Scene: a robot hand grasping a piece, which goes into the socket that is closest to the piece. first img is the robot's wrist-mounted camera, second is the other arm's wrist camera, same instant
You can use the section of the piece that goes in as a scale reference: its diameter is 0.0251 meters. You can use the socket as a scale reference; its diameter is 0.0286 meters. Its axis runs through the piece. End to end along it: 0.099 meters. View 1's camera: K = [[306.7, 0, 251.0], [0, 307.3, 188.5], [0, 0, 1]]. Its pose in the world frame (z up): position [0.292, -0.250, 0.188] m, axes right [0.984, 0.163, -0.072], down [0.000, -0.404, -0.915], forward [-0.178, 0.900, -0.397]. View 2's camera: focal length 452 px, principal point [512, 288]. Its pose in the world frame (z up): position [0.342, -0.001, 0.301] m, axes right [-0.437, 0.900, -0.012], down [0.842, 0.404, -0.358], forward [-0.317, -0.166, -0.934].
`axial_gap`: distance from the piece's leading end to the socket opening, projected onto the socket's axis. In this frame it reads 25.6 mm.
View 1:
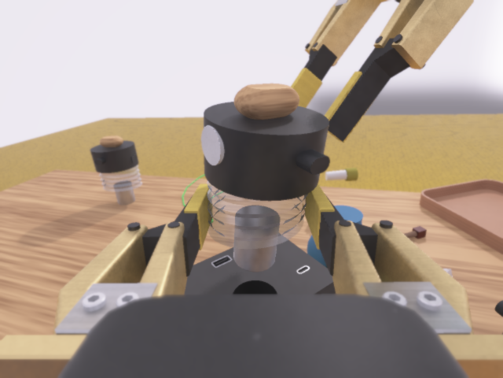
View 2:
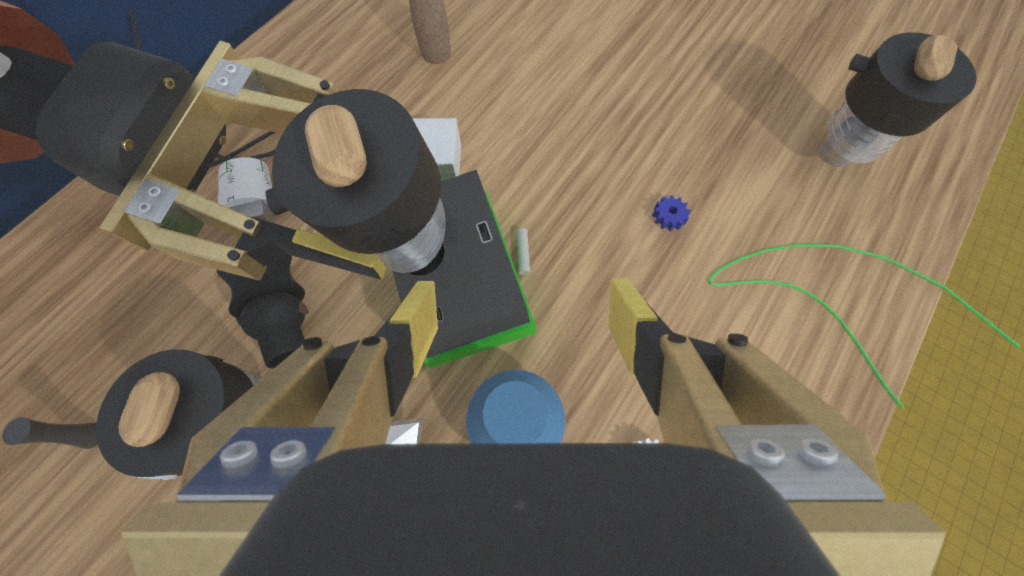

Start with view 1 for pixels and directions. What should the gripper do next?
Tilt the piece's back end 5° left, pivoting on its tip. Move the piece 6 mm toward the camera. Then slide it straight in.
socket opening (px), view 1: [254, 297]
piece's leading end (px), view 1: [254, 257]
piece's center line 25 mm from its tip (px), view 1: [257, 223]
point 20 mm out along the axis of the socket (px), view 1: [254, 272]
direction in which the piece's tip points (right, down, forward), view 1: [-0.06, 0.88, 0.47]
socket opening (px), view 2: [421, 253]
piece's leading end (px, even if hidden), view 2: [418, 238]
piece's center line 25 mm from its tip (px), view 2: [402, 220]
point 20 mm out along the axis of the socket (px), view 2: [411, 239]
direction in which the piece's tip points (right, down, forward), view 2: [0.13, 0.26, 0.96]
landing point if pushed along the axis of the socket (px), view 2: [430, 256]
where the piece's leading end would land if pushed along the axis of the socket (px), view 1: [254, 289]
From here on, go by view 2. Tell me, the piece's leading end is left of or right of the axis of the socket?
right
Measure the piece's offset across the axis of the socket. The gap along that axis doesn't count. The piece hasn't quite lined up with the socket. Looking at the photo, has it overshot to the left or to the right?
It has overshot to the right.
